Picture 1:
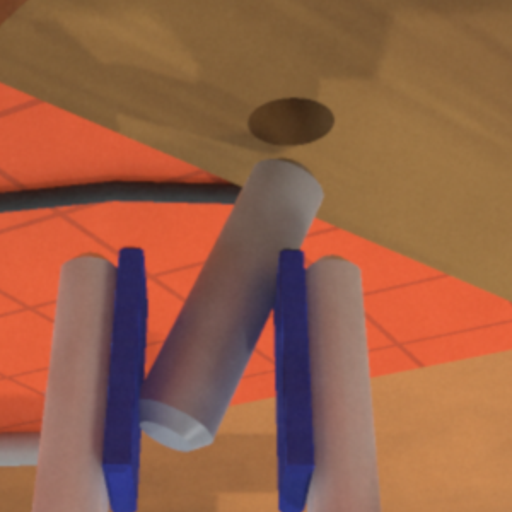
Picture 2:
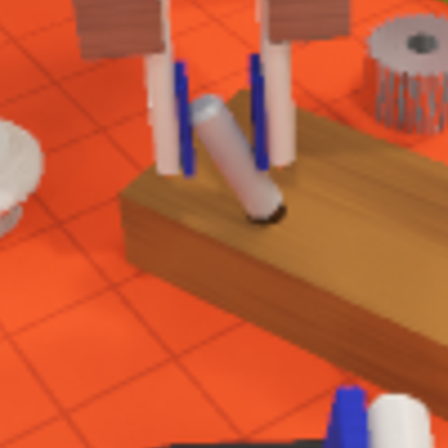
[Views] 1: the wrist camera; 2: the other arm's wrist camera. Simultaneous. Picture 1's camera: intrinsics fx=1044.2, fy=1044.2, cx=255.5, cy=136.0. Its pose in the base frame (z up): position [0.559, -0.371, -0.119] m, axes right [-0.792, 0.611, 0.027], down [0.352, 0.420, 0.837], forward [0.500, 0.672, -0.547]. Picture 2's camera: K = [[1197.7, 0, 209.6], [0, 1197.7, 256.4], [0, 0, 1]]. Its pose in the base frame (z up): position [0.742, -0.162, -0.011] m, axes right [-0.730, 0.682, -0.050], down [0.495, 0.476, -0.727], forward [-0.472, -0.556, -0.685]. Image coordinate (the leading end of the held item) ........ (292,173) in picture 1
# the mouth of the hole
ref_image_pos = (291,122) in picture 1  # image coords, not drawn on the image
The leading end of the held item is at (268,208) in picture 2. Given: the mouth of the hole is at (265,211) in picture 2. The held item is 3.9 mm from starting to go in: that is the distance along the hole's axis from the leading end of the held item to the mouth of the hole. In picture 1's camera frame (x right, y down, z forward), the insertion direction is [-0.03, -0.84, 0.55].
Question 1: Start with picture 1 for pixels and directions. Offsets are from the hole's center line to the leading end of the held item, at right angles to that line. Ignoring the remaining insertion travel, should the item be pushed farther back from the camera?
No.
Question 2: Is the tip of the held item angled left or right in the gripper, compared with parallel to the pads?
right
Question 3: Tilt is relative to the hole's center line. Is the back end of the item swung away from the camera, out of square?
No
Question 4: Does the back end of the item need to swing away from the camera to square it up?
Yes
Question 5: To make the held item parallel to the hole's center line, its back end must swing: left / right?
right
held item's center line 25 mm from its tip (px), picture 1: (189,388)
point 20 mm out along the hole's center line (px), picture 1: (300,305)
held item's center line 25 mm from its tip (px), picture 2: (212,121)
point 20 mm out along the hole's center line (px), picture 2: (263,136)
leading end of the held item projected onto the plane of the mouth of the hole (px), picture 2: (268,222)
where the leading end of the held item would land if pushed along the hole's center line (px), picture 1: (290,141)
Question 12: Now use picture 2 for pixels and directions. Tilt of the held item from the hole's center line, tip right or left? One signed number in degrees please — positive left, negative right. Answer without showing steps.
-25
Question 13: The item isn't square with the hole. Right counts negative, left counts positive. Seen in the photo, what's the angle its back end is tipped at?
25°
